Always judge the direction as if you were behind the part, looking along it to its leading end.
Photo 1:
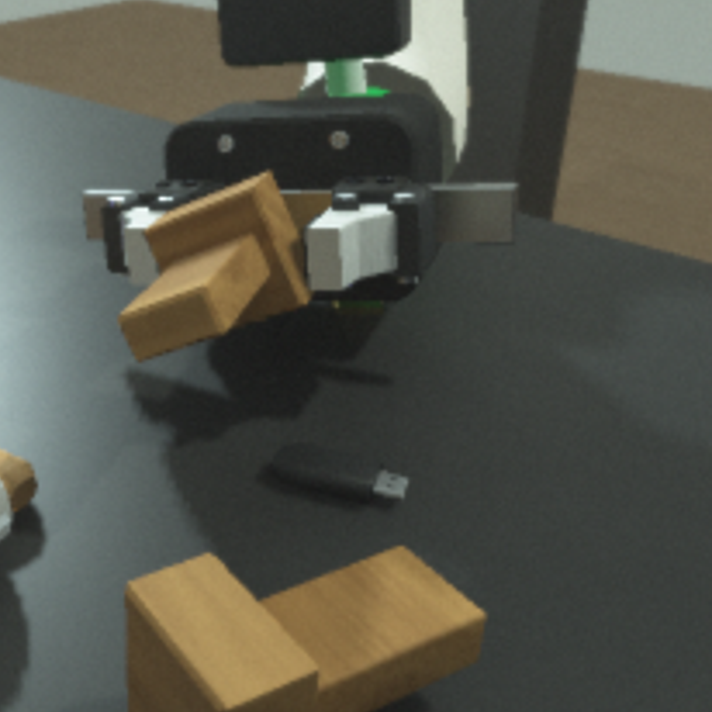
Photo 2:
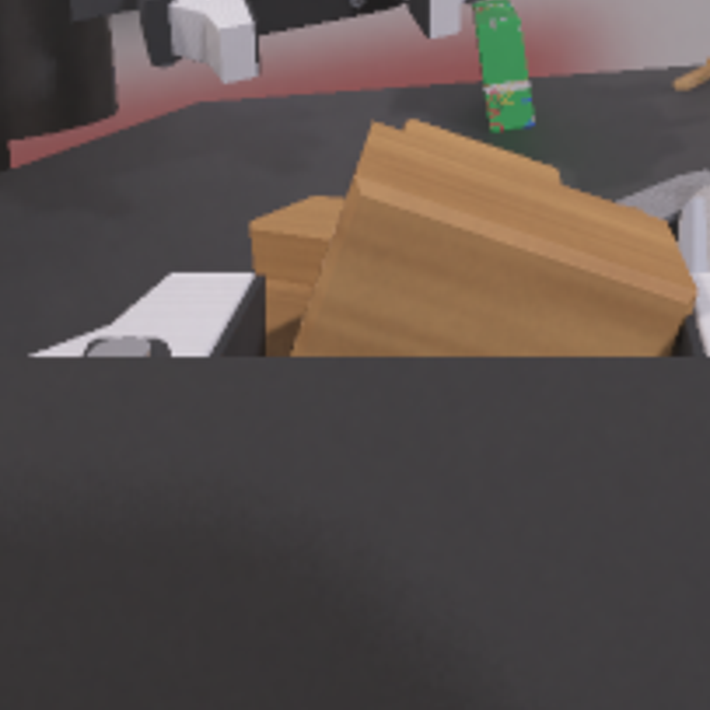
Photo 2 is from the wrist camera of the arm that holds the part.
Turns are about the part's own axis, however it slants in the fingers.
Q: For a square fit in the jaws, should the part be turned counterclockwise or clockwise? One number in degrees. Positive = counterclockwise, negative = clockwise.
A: +20
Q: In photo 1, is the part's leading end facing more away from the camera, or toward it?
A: toward
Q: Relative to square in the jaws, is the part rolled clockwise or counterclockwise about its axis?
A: clockwise
